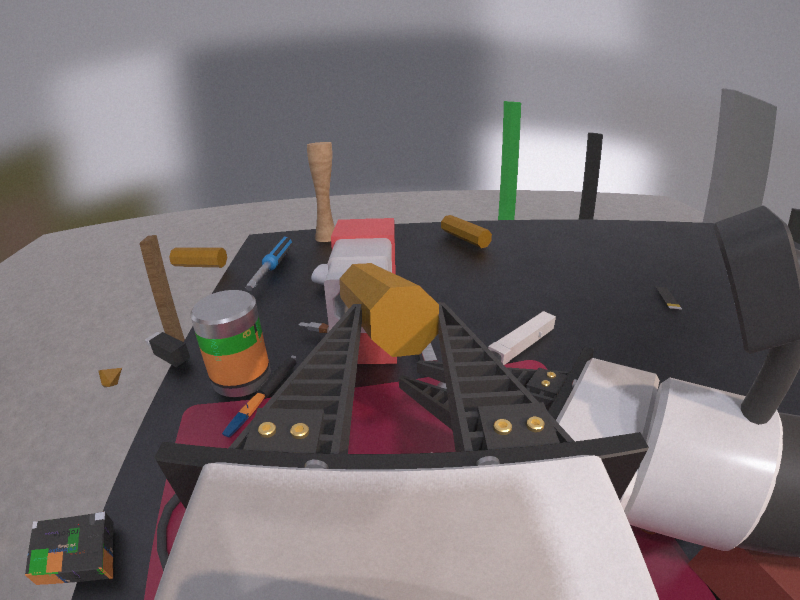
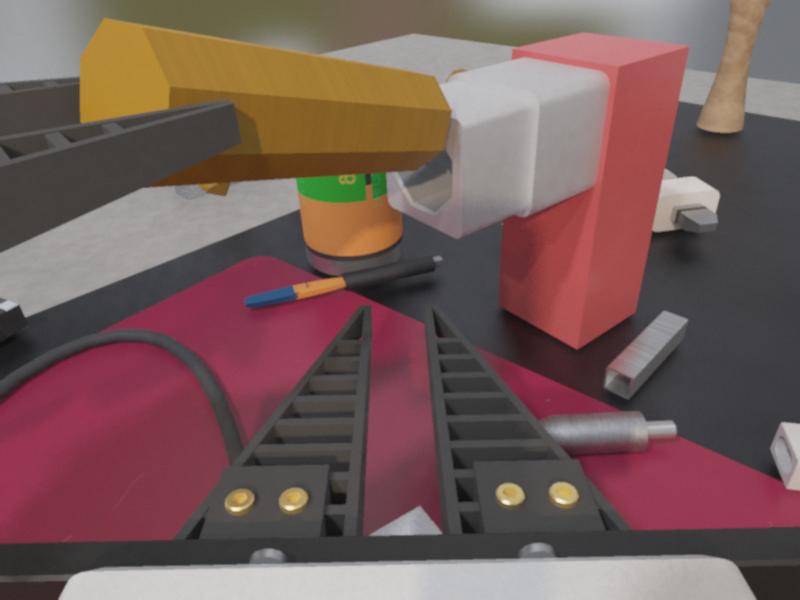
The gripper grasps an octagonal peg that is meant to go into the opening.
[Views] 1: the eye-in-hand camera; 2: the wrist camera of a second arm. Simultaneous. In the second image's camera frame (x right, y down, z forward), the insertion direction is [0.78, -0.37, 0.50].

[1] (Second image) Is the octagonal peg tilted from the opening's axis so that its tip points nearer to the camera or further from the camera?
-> further

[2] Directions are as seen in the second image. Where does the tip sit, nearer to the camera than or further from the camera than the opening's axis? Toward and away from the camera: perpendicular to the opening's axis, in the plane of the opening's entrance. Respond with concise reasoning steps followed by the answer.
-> The second image: tip at (409, 120), opening at (421, 168)
The first image: tip at (362, 286), opening at (356, 306)
Let g be the gap along the axis, d the offset away from the second image's camera, and s the offset downward in the second image
s ≈ -13.3 mm
In the second image it looks -0.9 mm out along the axis: 0.8 g + 0.59 d + 0.03 s = -0.9
In the first image it looks 1.2 mm across the axis (right is positive): -0.82 d + 0.58 s = 1.2
Solving: g = 7.4 mm, d = -10.9 mm
Answer: nearer

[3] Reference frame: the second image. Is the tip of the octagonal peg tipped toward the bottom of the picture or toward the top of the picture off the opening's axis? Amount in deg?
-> down, 9 deg
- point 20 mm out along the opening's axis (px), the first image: (353, 325)
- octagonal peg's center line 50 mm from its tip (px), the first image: (384, 304)
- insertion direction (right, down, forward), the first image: [-0.01, -0.47, 0.88]
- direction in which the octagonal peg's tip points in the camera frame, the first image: [-0.27, -0.18, 0.95]
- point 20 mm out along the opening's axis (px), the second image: (365, 186)
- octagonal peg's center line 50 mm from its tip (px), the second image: (270, 113)
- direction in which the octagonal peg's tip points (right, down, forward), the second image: [0.57, -0.21, 0.79]
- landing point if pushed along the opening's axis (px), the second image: (430, 114)
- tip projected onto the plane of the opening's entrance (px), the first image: (363, 280)
